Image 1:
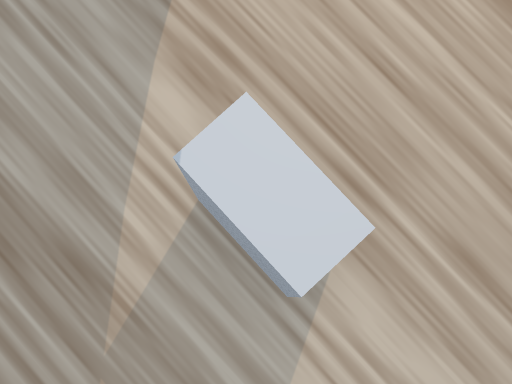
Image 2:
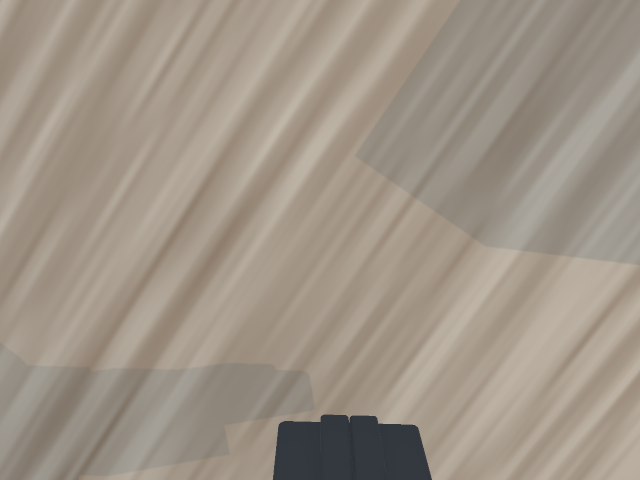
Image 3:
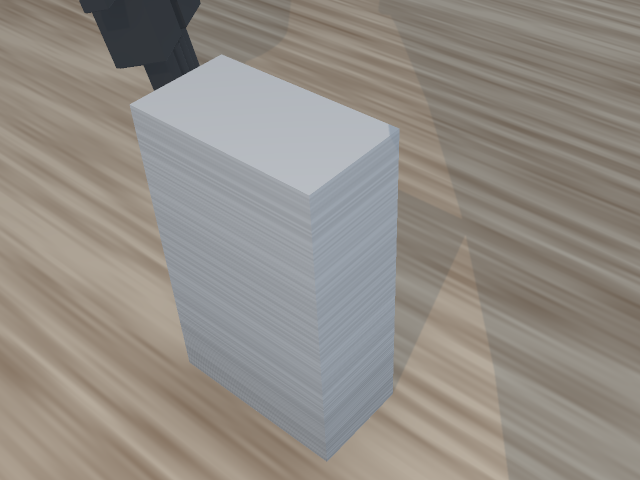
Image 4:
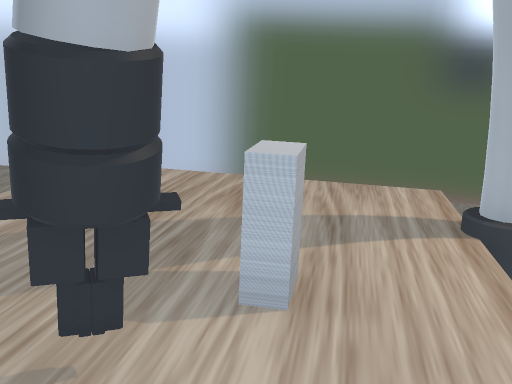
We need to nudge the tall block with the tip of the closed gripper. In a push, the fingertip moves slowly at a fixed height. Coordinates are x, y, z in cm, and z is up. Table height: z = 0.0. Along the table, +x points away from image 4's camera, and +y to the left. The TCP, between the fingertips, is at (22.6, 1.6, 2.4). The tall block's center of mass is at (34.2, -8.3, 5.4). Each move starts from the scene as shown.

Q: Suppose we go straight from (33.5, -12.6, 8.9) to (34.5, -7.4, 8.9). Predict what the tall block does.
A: It starts to tip over.

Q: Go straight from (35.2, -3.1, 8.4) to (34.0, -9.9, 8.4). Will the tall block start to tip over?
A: Yes.
